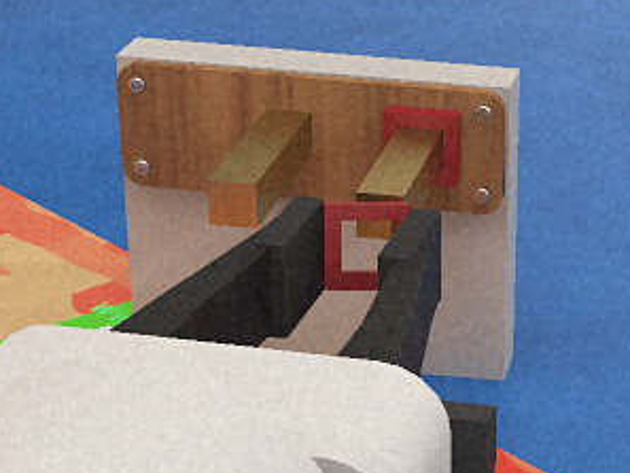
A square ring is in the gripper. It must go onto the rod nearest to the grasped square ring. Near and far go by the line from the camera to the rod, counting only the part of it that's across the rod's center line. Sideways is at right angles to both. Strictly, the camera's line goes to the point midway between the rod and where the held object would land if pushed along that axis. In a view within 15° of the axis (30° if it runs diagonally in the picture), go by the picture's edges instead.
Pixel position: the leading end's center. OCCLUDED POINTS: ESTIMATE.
[364, 244]

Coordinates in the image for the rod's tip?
[380, 216]

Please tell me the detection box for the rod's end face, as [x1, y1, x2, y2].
[356, 192, 404, 241]

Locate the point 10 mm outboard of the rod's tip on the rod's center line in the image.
[371, 232]

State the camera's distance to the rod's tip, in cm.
46.6 cm

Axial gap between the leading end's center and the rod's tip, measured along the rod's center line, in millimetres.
18.6 mm

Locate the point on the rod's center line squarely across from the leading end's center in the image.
[362, 247]

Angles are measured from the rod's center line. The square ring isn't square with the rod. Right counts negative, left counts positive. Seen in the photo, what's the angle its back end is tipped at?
-9.8°

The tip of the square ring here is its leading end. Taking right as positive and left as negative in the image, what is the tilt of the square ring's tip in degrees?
-9.8°

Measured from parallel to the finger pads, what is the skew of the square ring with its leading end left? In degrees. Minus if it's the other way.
23.3

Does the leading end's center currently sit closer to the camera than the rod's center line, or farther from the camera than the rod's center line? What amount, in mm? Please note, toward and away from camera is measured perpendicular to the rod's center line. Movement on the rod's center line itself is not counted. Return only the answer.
0.9 mm closer

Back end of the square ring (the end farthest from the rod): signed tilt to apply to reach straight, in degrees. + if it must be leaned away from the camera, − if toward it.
24.6°

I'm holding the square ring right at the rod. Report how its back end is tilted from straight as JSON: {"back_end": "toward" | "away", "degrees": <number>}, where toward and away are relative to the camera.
{"back_end": "toward", "degrees": 24.6}

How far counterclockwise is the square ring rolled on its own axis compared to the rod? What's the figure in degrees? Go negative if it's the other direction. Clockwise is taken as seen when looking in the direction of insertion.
0.0
